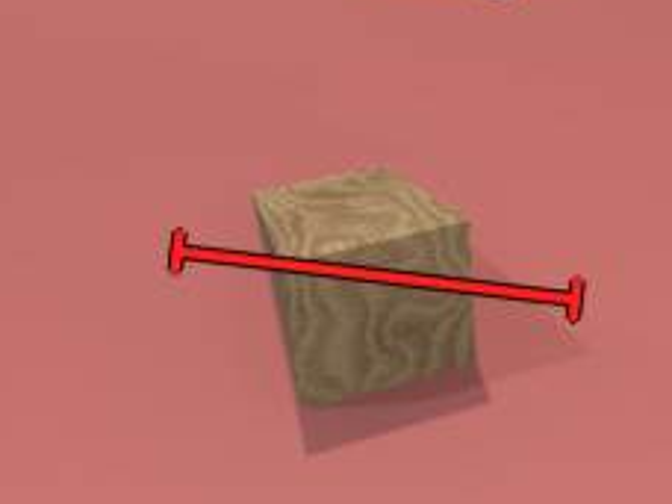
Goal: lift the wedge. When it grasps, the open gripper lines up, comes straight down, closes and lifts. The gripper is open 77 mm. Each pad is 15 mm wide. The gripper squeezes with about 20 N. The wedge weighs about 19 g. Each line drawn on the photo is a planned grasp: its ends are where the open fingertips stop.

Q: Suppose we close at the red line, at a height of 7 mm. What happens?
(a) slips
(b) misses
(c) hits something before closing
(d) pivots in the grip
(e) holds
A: e
